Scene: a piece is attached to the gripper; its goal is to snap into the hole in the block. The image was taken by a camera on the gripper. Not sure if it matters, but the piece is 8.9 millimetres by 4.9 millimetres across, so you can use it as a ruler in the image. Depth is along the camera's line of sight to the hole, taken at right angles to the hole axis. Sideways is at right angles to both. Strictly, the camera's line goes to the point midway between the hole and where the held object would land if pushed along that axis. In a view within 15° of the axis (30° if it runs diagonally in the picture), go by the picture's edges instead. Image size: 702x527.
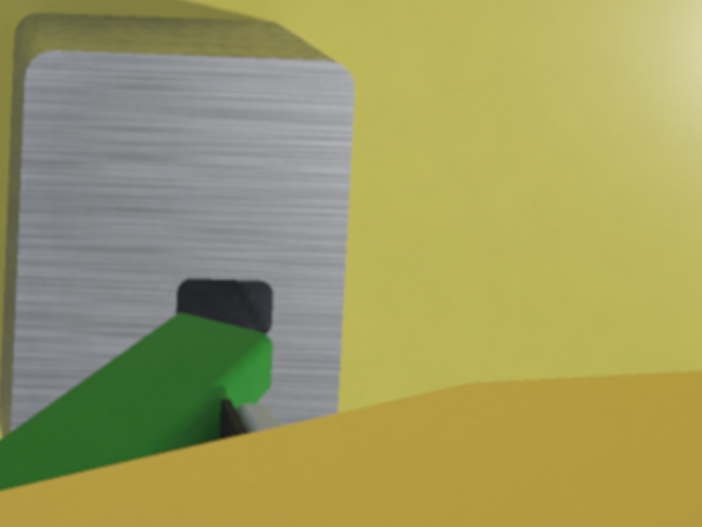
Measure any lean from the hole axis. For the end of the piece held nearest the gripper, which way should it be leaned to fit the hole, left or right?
right
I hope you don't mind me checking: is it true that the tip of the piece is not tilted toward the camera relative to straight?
Yes
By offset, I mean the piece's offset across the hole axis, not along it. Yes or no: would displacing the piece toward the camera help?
No
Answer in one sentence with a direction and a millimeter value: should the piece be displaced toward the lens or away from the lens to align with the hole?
It should be displaced 7.6 mm away from the lens.
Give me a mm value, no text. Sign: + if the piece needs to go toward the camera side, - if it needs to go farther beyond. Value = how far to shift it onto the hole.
-7.6
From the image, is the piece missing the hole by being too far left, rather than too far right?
Yes
